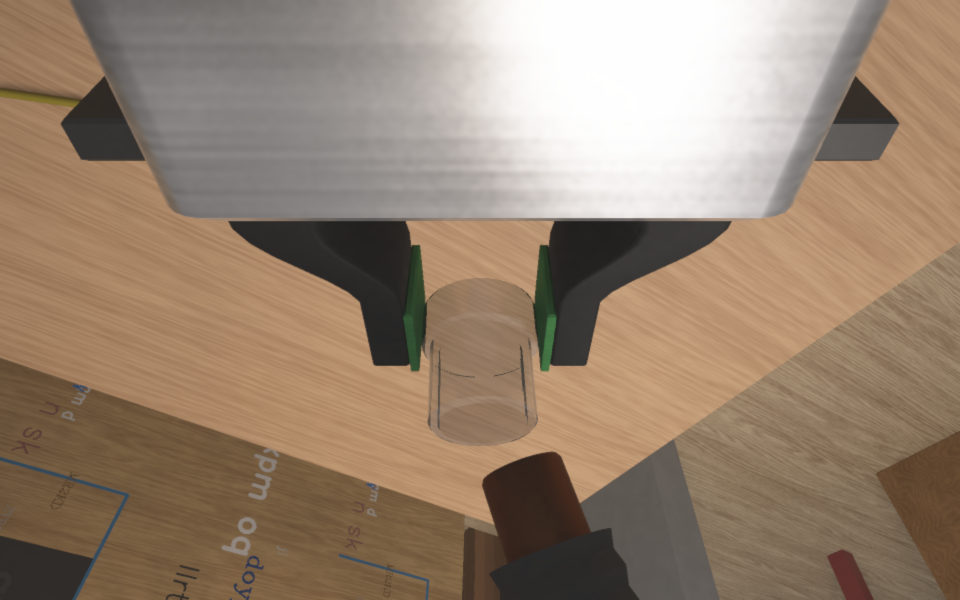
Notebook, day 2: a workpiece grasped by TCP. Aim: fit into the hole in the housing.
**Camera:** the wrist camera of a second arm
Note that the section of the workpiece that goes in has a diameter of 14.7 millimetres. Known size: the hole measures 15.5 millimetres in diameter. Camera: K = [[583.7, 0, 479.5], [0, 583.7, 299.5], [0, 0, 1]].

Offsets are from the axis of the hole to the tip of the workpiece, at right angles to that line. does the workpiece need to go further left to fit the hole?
yes
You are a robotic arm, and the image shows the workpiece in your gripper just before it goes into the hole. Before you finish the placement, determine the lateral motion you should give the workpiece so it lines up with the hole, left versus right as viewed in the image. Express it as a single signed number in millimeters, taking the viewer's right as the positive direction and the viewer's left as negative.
-6 mm
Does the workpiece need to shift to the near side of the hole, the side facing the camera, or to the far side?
near
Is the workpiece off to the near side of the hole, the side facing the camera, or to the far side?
far
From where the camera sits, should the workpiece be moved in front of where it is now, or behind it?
in front
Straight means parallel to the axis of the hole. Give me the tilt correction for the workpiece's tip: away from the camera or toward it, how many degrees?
Away from the camera, 9.3°
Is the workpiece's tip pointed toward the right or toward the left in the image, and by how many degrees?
Toward the left, 16.4°
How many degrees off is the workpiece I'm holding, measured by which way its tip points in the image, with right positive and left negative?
-16.4°
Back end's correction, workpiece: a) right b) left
b
